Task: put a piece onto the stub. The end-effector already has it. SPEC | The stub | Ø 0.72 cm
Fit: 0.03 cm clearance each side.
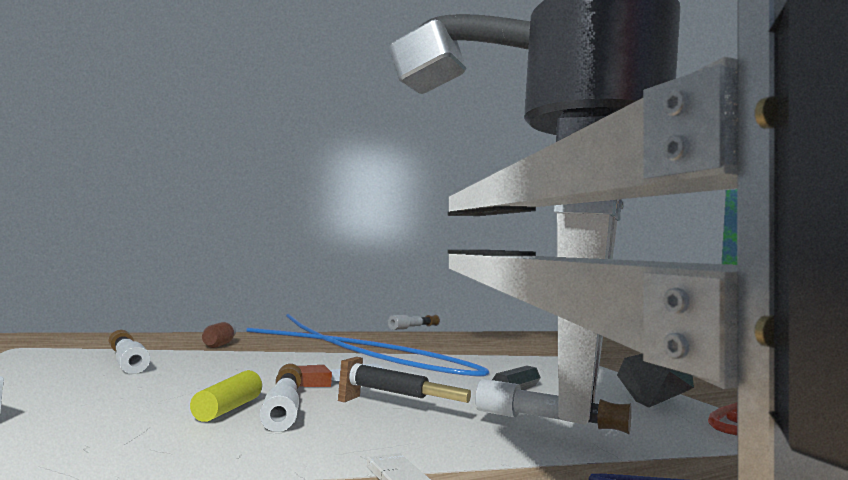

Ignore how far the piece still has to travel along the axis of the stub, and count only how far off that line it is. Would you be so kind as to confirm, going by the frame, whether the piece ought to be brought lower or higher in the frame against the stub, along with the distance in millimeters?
Lower, 2.0 mm
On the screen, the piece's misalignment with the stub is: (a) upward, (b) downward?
(a) upward
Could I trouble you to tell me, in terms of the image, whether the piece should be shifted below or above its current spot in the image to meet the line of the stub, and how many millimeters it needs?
Below, 2.0 mm
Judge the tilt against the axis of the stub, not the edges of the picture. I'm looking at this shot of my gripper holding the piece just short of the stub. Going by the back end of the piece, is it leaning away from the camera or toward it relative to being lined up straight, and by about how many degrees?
Toward the camera, 3°
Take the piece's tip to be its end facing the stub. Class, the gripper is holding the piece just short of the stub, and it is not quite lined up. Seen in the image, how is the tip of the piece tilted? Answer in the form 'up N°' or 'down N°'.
down 2°
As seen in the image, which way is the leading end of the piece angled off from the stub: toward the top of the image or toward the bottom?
bottom
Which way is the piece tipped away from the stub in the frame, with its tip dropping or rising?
dropping
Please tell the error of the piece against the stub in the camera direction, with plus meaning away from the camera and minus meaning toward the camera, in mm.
+7.6 mm
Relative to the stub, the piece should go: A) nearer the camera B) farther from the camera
A
